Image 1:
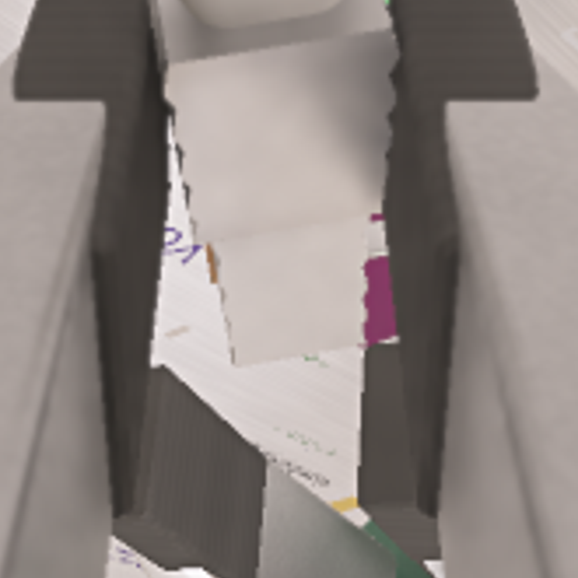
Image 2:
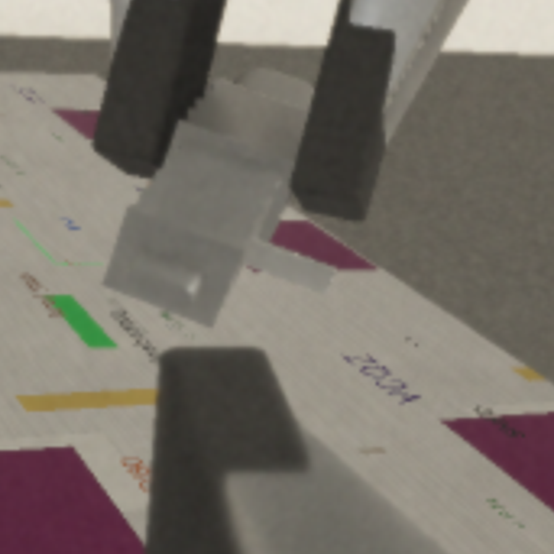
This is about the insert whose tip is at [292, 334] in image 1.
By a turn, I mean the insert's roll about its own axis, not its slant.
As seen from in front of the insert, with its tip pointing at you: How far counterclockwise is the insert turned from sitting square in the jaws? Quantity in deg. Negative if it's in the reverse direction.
-10
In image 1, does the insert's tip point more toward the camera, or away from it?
Away
